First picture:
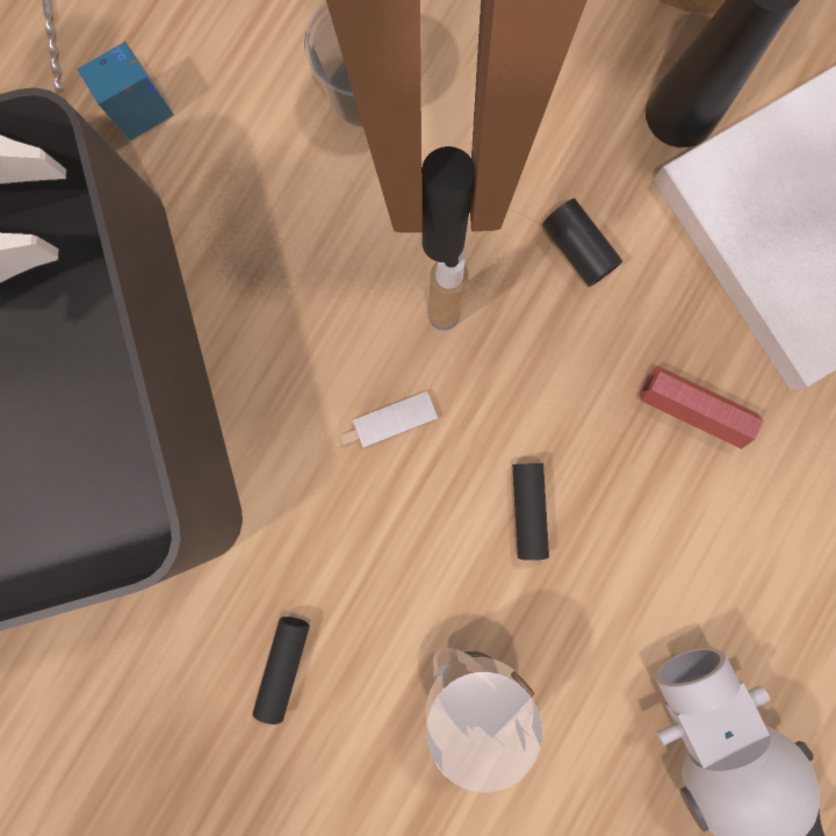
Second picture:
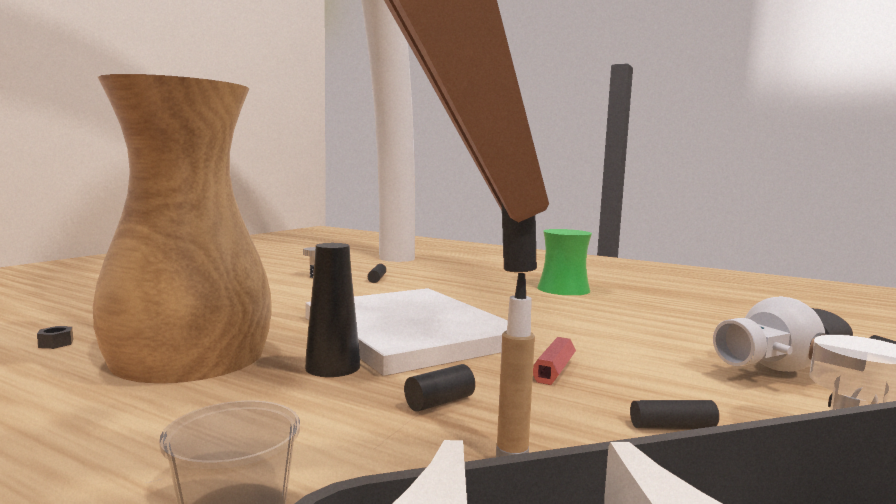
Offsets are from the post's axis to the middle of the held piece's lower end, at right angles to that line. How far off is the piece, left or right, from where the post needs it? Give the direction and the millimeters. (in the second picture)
0.6 mm left
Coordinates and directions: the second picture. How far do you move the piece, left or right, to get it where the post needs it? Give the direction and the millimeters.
0.6 mm right
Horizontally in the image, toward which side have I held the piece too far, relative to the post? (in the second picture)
The left.
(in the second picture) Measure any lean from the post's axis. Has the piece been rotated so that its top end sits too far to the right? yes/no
no
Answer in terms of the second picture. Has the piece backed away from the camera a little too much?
No
